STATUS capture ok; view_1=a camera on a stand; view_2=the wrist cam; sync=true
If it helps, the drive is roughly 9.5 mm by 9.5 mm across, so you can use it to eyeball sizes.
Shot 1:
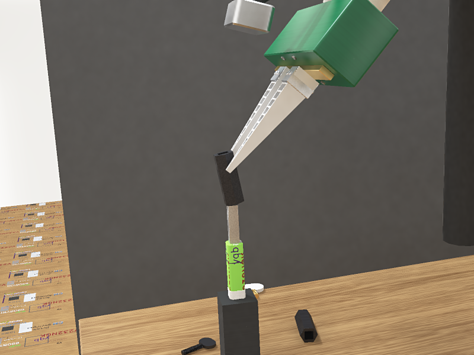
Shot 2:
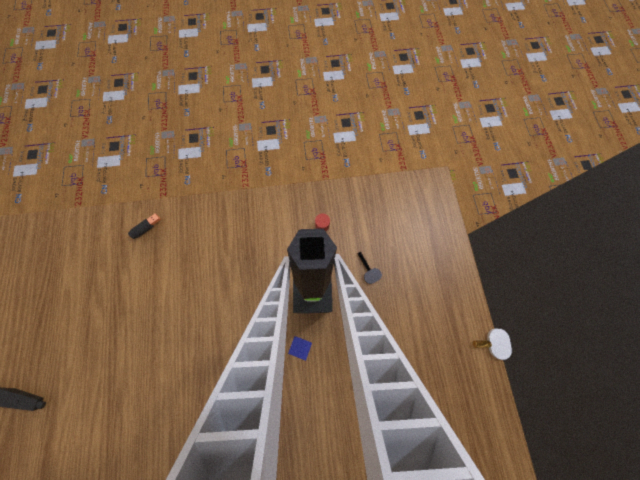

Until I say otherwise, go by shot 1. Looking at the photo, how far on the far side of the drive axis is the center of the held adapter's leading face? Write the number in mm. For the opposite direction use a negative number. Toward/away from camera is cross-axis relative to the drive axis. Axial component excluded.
0.9
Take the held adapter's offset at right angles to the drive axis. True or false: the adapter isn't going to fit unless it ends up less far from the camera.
True
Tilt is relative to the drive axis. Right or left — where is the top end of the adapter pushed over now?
It is pushed over to the left.
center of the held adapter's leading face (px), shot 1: [234, 202]
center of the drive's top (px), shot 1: [232, 204]
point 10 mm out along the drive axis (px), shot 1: [231, 194]
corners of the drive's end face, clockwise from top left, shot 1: [226, 203], [236, 202], [238, 205], [228, 206]
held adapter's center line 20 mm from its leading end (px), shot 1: [229, 182]
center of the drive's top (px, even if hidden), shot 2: [311, 279]
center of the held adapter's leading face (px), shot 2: [312, 283]
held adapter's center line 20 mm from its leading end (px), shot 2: [312, 271]
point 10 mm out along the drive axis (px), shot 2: [311, 276]
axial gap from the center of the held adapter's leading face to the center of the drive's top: 1.7 mm
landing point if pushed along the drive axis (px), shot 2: [312, 283]
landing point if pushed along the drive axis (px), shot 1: [234, 204]
